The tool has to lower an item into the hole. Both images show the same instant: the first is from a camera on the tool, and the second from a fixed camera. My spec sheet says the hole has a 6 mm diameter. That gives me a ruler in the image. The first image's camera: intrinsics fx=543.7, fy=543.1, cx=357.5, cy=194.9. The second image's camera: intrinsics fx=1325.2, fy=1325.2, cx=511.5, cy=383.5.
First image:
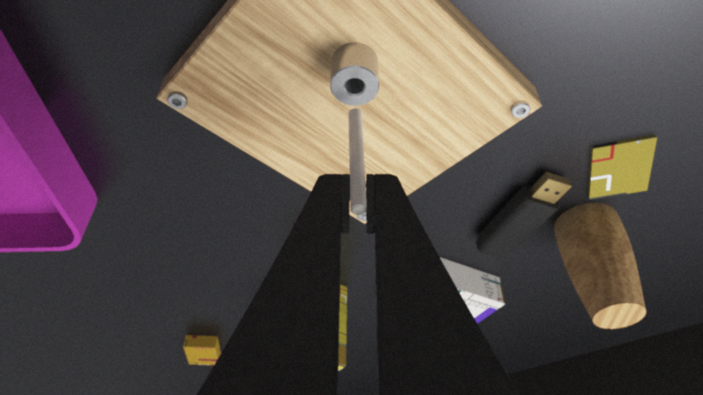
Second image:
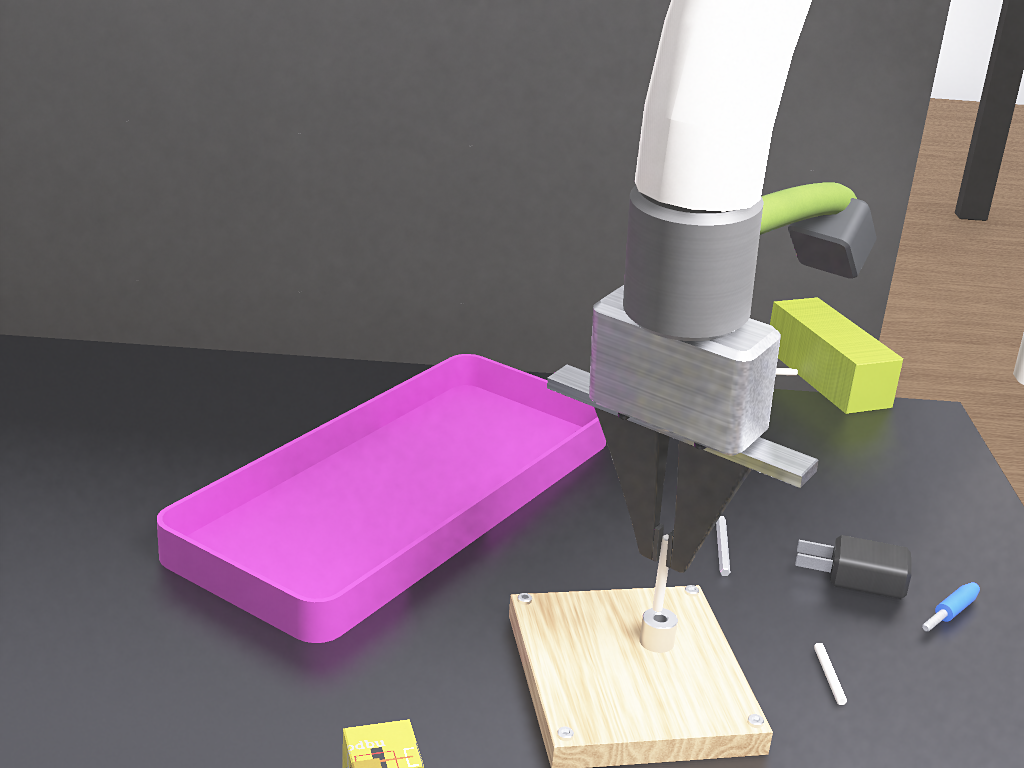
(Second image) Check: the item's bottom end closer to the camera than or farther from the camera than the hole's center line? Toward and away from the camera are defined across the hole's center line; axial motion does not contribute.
closer

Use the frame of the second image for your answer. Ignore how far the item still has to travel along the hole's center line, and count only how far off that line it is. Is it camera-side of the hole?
Yes.

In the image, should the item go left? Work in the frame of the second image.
No

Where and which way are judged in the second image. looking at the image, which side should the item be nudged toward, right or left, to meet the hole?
right

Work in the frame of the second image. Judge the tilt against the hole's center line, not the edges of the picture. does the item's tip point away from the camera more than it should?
yes
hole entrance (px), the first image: (354, 87)
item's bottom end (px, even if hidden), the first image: (355, 112)
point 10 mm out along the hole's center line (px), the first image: (354, 107)
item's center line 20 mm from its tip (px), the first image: (356, 160)
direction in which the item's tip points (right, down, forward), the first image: [-0.03, -0.77, 0.63]
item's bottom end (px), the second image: (657, 609)
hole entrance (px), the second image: (660, 617)
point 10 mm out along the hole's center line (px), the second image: (663, 598)
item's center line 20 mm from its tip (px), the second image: (662, 571)
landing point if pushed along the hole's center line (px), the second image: (655, 622)
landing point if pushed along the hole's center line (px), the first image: (355, 98)
